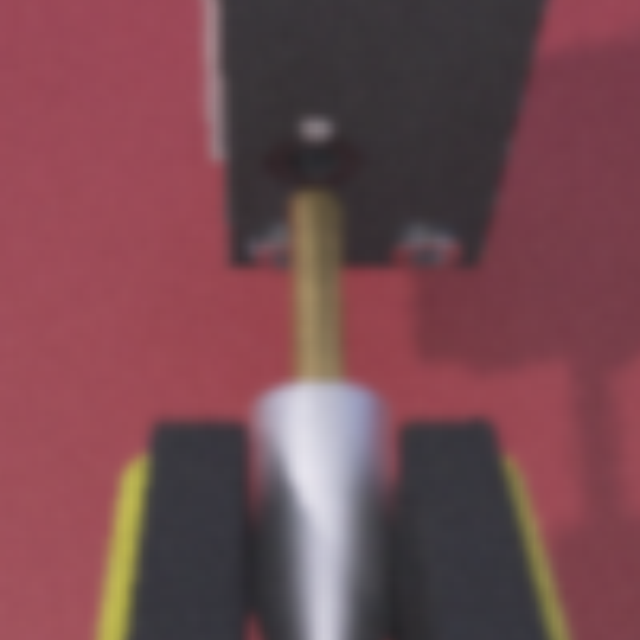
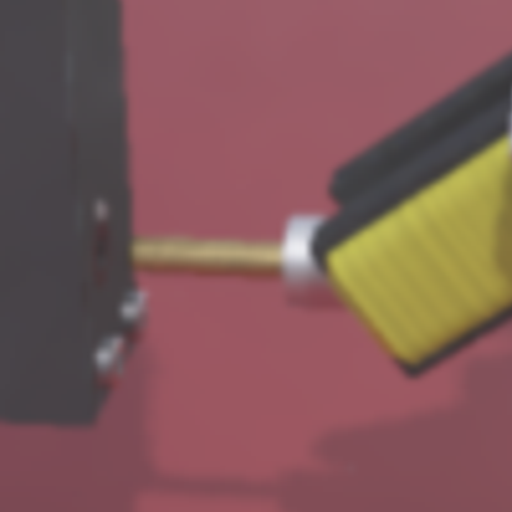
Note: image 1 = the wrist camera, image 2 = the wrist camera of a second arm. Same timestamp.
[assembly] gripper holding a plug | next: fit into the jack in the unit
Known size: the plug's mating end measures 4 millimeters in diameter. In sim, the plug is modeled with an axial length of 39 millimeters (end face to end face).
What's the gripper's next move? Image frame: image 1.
It's lined up and straight, so push it straight in.

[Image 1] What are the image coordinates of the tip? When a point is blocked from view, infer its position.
[315, 198]

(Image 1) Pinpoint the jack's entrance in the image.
[313, 161]

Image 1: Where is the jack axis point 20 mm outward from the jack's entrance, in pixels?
[318, 394]

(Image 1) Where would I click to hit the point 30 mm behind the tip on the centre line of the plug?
[322, 570]

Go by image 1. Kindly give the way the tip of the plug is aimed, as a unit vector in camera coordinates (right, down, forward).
[0.00, -0.83, 0.55]

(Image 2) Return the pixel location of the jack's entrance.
[101, 252]

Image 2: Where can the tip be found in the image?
[131, 254]

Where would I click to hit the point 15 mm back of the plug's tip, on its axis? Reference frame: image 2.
[264, 260]

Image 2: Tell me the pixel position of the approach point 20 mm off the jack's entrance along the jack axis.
[278, 262]

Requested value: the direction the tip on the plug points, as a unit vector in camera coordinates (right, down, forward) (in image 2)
[-1.00, -0.05, 0.04]

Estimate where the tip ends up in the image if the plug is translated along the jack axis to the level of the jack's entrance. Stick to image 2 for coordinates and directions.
[101, 252]

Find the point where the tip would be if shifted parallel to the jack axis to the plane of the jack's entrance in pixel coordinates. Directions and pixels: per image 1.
[314, 161]
